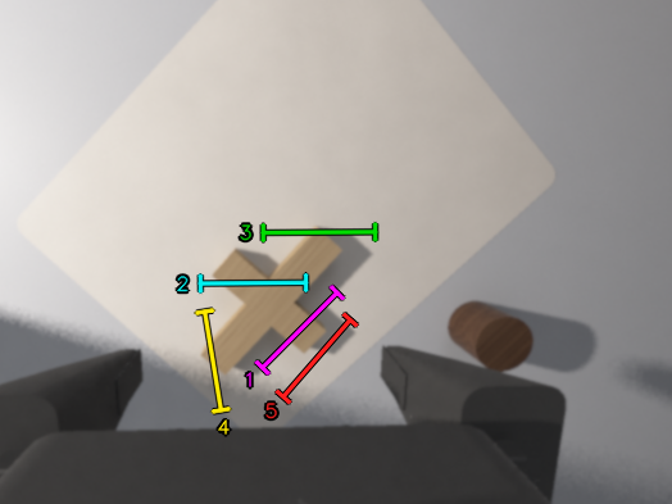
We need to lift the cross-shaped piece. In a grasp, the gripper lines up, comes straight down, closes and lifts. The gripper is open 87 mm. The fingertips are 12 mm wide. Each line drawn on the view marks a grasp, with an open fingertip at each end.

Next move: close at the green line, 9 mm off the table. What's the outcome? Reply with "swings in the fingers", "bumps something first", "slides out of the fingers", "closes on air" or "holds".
slides out of the fingers
